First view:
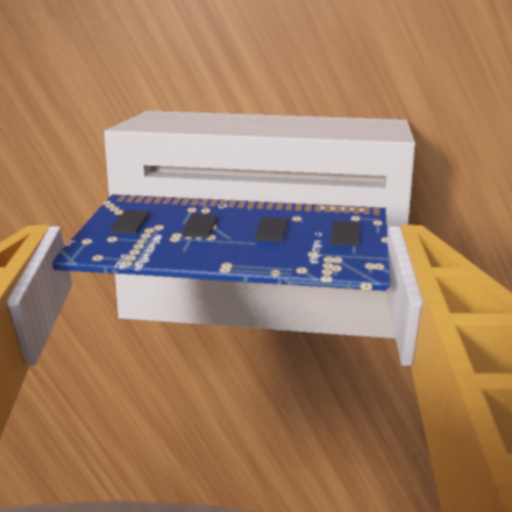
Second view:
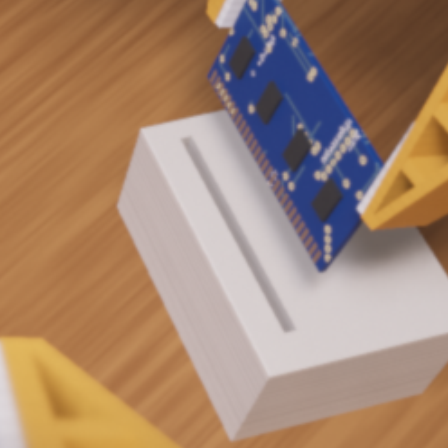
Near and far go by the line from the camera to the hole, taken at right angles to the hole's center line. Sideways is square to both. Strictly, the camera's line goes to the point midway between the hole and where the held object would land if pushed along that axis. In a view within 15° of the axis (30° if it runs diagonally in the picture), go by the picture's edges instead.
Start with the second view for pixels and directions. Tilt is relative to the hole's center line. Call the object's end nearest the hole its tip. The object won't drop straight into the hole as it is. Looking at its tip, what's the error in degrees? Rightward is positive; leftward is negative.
-5°

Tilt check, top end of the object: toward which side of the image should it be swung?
Left

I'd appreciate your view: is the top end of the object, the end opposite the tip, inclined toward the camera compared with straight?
No

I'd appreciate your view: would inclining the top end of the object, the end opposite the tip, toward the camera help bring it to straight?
Yes
